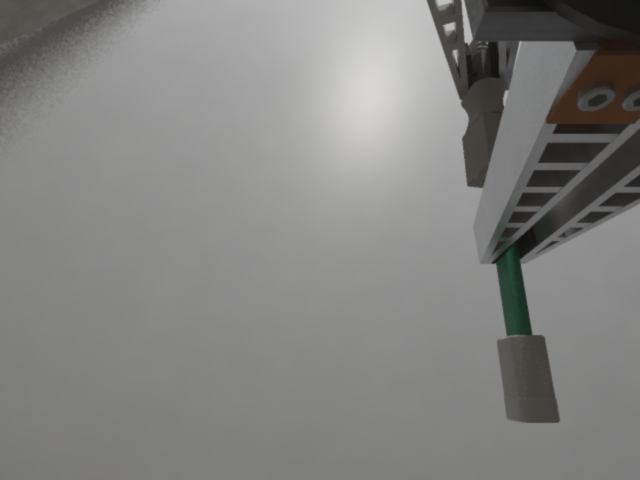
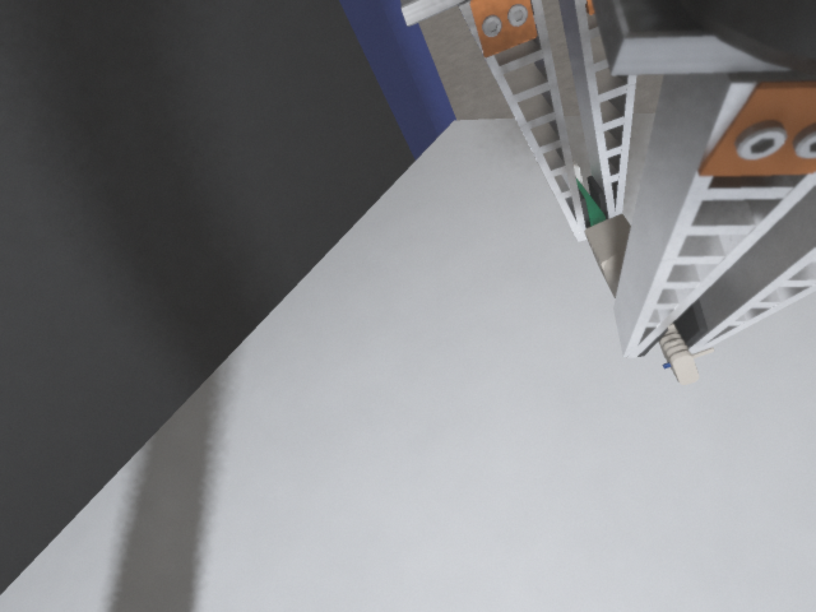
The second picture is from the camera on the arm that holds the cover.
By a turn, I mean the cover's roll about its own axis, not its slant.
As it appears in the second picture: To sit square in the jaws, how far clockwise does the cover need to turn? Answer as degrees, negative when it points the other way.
28

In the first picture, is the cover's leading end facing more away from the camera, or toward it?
toward

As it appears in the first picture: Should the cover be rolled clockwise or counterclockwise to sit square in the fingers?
counterclockwise
